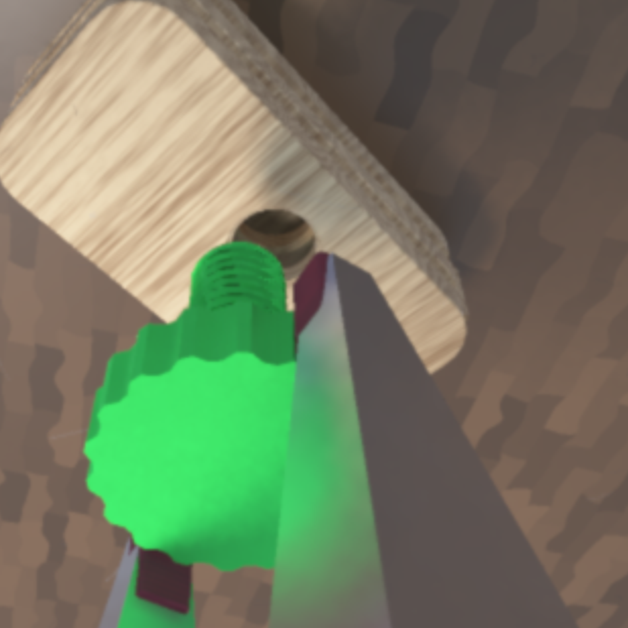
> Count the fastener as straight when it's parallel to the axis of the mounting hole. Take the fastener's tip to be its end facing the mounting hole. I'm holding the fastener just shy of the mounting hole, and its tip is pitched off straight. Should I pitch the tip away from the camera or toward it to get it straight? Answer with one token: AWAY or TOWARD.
TOWARD
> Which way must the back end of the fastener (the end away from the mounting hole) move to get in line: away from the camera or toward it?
Away from the camera
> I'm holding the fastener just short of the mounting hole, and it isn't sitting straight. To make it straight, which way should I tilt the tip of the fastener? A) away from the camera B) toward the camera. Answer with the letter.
B
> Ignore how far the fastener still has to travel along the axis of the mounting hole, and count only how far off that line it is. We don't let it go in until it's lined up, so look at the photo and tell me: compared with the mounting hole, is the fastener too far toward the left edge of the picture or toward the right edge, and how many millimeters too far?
Toward the left edge, 8 mm
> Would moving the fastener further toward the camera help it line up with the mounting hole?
No
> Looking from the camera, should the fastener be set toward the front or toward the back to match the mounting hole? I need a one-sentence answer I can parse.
It should be set toward the back.
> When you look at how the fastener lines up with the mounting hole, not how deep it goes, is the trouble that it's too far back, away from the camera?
No
